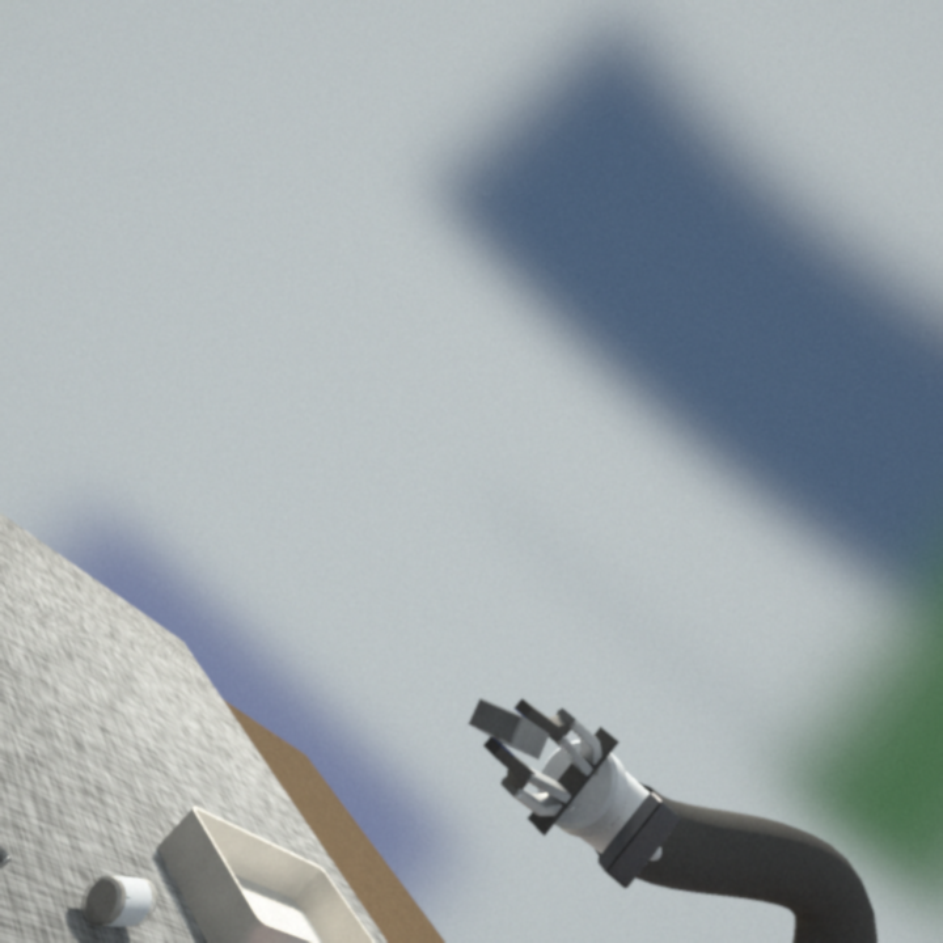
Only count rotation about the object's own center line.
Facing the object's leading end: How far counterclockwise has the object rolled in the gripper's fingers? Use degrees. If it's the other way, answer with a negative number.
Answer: 17
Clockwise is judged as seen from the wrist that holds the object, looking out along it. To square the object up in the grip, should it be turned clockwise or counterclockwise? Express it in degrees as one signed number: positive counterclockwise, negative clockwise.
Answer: 17
